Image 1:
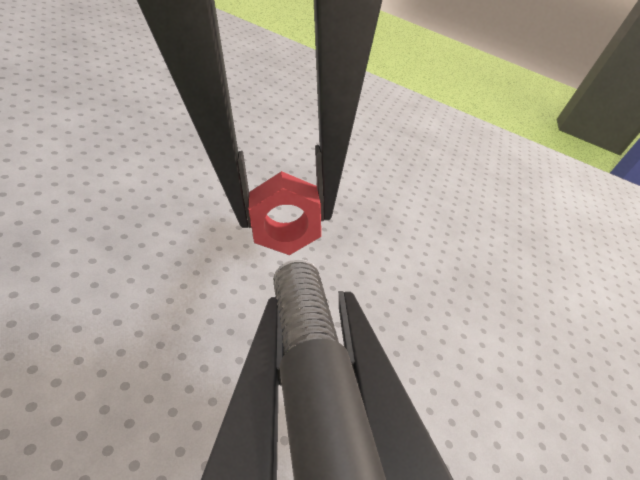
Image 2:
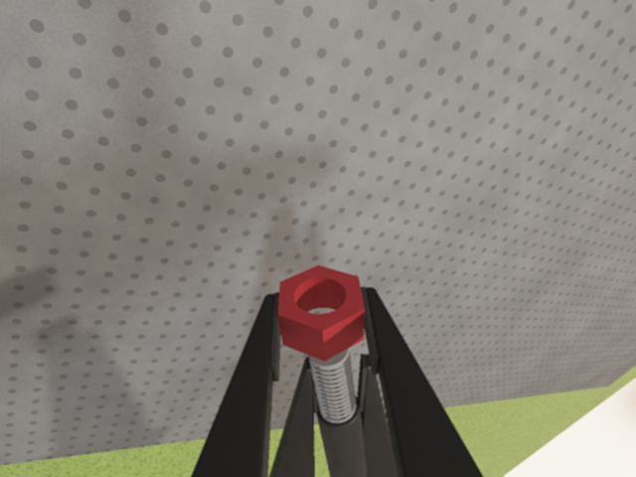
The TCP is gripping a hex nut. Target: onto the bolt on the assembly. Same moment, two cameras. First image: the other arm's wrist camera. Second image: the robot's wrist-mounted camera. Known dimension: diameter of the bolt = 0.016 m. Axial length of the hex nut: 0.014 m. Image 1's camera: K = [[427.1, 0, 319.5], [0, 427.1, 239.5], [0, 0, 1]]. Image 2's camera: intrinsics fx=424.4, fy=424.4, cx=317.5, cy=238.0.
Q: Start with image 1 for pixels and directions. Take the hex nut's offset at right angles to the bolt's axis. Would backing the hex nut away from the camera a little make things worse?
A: No

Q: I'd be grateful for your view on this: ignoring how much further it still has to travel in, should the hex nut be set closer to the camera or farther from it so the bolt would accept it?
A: farther

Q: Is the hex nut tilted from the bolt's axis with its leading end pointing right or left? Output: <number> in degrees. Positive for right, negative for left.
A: -4

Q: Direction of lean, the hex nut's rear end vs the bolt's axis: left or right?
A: right
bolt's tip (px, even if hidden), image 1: (296, 276)
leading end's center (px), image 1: (286, 223)
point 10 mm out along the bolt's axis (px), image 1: (292, 259)
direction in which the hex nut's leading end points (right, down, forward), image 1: [0.11, 0.57, -0.81]
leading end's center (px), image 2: (322, 325)
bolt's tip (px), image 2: (328, 349)
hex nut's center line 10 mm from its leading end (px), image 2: (320, 303)
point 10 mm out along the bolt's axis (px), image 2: (325, 331)
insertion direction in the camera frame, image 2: [0.12, 0.81, 0.57]
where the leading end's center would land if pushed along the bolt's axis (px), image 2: (329, 366)
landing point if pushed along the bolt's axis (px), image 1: (293, 258)

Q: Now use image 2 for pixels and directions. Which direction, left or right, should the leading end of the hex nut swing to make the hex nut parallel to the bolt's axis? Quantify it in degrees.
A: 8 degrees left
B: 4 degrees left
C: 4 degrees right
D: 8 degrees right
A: C
